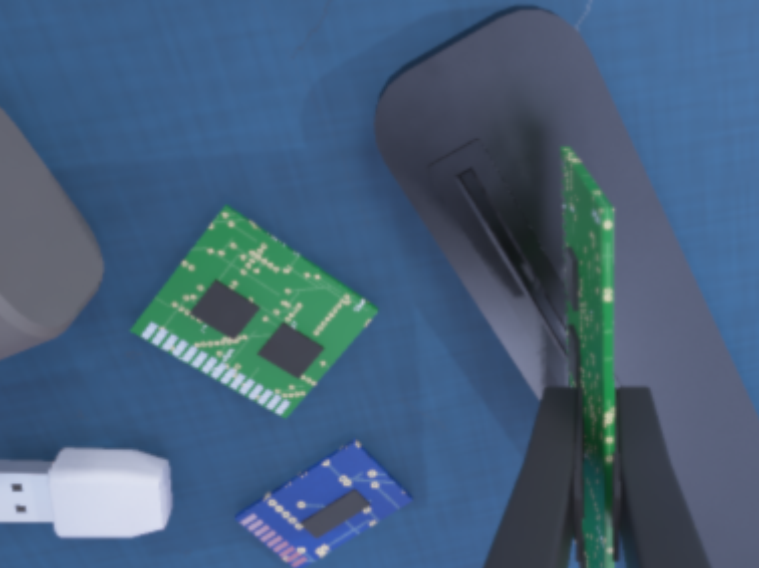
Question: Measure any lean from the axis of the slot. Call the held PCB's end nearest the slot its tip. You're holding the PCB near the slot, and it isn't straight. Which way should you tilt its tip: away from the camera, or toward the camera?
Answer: toward
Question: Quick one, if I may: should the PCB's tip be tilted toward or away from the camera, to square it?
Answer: Toward
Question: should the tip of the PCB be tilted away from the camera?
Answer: no
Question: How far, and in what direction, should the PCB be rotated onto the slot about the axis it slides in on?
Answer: 26 degrees counterclockwise
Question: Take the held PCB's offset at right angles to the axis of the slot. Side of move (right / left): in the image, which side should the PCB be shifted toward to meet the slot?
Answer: Right
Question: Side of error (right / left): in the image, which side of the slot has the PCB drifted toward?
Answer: Left
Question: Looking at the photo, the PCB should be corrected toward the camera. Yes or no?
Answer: No
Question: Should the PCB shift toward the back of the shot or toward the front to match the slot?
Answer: Toward the back
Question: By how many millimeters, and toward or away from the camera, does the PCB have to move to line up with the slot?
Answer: 2.8 mm away from the camera.
